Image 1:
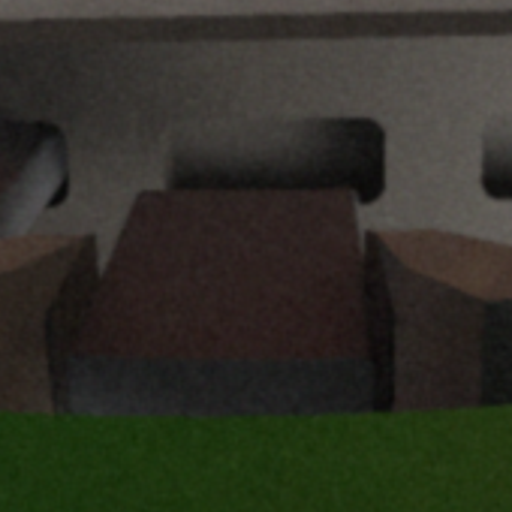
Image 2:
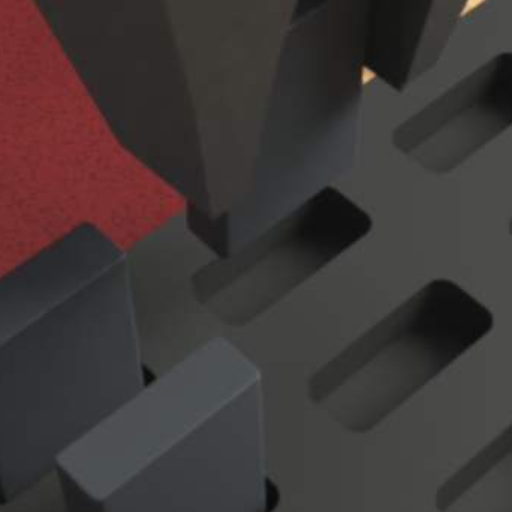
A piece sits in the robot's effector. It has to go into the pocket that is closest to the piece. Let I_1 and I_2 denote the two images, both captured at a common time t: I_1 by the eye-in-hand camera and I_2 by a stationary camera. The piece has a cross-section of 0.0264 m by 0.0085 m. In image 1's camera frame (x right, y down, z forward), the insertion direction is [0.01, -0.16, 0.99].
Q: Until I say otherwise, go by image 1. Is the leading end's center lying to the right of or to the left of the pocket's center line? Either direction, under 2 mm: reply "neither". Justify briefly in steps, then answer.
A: Leading end at (246, 222), pocket at (274, 163)
Gap along the axis ≈ 18.2 mm
Pushed straight in, it lands at (251, 177)
Its miss has a component of 20.8 px to the left
Scale that way ≈ 7.32 px/mm
Offset = 20.8 / 7.32 = 2.8 mm
Answer: Left

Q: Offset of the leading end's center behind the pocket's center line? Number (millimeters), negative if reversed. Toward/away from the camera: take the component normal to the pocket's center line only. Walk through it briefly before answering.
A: Image 1: leading end at (246, 222), pocket at (274, 163)
Image 2: leading end at (273, 193), pocket at (281, 253)
Let g be the gap along the axis, d the offset away from image 1's camera, and s the offset to the right in image 1
s ≈ -2.8 mm
In image 1 it looks 7.2 mm out along the axis: 0.29 g + 0.96 d + 0.03 s = 7.2
In image 2 it looks 8.6 mm out along the axis: 0.62 g - 0.63 d + 0.46 s = 8.6
Solving: g = 18.1 mm, d = 2.1 mm
Answer: 2.1

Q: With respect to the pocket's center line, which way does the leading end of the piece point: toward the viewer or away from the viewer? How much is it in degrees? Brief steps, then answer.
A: Leading end at (246, 222)
30 mm back along its center line: (227, 347)
If it were straight, that would be at (233, 331)
The difference has a component of 16.9 px away from the viewer
At about 9.53 px/mm, that's 16.9 / 9.53 = 1.8 mm
Its rear end leans asin(1.8 / 30) = 3° that way, so its leading end points toward the viewer
Answer: Toward, 3 deg
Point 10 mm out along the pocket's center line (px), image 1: (272, 185)
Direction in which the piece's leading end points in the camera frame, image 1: [0.02, -0.21, 0.98]
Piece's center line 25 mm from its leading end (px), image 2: (274, 78)
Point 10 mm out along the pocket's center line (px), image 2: (280, 211)
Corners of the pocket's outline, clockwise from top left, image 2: (179, 284), (324, 179), (380, 223), (234, 333)
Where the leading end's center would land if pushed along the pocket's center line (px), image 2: (275, 271)
